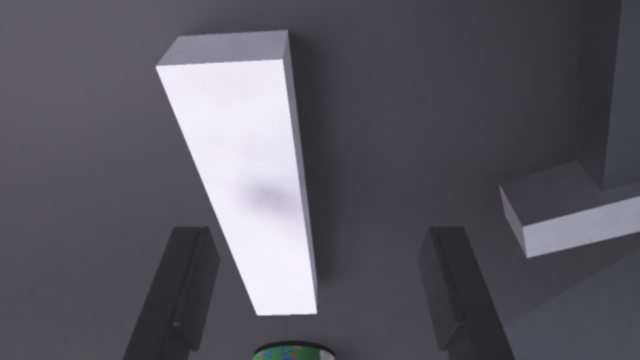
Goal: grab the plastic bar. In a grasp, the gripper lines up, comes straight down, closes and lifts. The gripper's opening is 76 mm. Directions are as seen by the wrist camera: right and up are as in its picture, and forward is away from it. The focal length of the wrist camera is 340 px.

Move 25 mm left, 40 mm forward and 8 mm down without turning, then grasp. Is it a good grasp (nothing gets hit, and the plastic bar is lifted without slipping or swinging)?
No

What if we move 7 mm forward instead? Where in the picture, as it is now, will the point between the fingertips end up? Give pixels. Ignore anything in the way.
(318, 240)

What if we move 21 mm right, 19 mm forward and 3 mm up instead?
(367, 229)

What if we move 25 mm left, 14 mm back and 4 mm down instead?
(243, 262)

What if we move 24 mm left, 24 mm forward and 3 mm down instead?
(264, 238)
